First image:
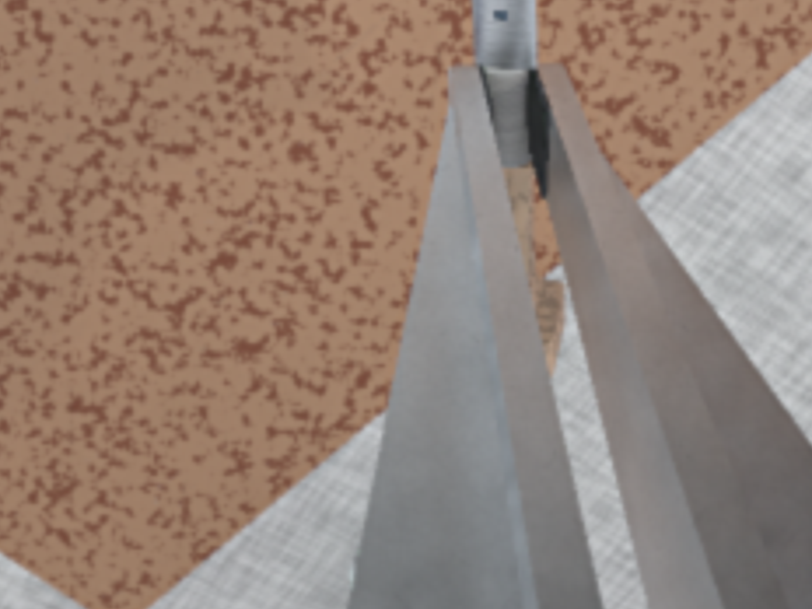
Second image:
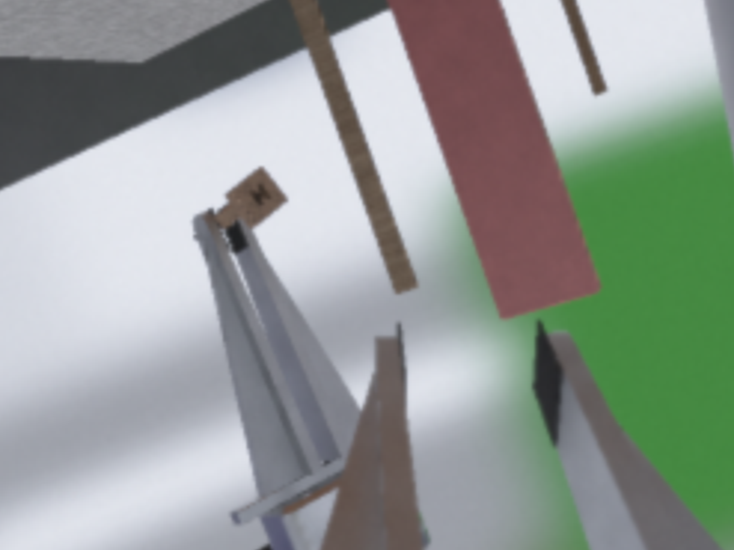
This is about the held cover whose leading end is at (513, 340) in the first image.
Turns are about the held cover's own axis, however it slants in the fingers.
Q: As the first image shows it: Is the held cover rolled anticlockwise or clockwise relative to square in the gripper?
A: Clockwise
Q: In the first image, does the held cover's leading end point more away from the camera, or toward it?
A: Away
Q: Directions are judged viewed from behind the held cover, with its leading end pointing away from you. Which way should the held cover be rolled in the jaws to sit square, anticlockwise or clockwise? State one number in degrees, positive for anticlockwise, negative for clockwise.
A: 19
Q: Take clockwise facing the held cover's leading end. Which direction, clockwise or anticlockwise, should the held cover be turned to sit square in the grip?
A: Clockwise
